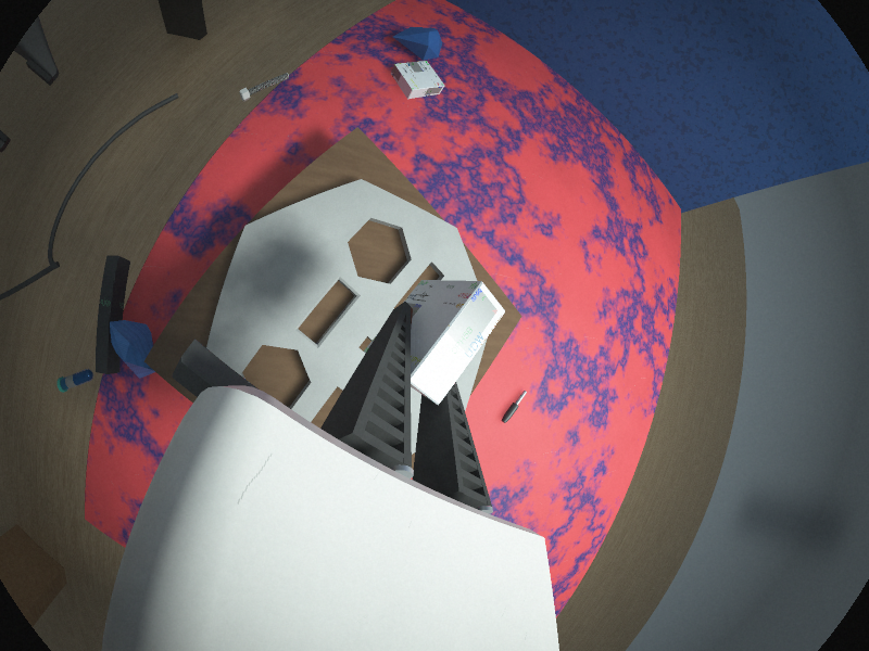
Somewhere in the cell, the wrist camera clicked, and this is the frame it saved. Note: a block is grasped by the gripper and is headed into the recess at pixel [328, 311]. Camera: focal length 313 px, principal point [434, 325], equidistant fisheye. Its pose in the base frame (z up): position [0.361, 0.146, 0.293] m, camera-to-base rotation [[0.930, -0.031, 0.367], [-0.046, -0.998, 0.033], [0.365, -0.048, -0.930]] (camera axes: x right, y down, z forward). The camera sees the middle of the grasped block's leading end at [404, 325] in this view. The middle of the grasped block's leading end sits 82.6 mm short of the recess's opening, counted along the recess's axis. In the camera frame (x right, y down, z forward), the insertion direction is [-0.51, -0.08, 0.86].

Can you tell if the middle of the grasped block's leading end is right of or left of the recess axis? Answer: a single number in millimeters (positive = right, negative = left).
+20.6

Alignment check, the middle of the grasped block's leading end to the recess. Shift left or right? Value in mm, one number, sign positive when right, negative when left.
-20.6

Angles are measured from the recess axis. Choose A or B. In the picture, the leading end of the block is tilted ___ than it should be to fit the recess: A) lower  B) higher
B

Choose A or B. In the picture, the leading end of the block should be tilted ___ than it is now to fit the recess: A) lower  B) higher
A

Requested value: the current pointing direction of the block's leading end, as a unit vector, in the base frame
[-0.16, 0.18, -0.97]

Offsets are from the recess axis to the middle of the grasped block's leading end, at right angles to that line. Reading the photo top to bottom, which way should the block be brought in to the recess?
Toward the top

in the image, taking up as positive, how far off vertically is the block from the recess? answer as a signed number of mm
-3.6 mm

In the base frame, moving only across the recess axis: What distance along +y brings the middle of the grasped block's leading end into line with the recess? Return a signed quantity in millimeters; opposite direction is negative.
+3.0

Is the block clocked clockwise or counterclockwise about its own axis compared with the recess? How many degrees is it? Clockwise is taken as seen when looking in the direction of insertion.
0.0°

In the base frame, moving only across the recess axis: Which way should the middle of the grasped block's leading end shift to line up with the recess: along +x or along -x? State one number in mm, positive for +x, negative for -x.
-20.4

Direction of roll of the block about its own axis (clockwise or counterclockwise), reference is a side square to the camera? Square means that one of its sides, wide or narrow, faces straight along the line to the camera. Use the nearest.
clockwise

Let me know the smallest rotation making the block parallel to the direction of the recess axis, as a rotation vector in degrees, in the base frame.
[-3, 0, 0]

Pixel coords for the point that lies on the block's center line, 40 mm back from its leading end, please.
[450, 339]

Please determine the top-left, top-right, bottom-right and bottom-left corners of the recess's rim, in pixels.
[339, 278], [357, 295], [317, 345], [297, 329]

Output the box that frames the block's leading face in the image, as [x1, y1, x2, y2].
[364, 281, 440, 369]

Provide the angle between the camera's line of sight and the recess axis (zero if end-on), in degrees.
11.5°

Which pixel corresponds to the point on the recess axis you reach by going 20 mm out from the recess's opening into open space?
[334, 313]

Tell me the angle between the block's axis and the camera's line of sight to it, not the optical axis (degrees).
26.4°

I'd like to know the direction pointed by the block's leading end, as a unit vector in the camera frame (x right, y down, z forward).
[-0.51, -0.13, 0.85]

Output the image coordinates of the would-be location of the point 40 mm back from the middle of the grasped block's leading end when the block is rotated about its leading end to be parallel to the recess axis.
[450, 334]

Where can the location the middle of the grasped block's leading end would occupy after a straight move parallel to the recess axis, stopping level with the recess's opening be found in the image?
[356, 315]

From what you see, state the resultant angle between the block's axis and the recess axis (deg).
2.8°
